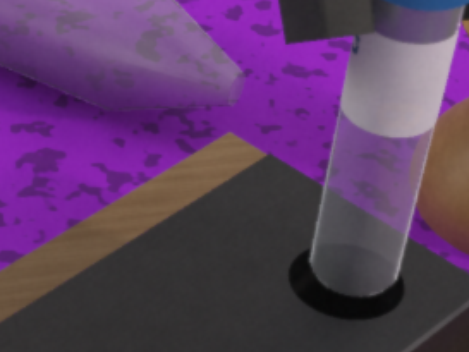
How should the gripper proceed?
It's lined up and straight, so push it straight in.

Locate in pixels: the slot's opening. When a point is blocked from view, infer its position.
(346,281)

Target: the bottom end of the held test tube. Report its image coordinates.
(353,270)

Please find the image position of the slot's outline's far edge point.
(354,245)

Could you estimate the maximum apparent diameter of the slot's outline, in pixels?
117 px

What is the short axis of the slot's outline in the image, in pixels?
74 px

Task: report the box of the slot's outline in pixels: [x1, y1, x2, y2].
[288, 243, 404, 320]

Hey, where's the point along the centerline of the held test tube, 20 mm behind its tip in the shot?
(381,144)

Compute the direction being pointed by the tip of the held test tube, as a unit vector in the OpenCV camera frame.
[-0.09, 0.64, 0.76]

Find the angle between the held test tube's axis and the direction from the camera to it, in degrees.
52°

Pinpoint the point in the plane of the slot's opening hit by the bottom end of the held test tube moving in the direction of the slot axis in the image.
(351,279)

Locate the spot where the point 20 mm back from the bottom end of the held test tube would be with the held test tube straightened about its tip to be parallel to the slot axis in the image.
(381,144)
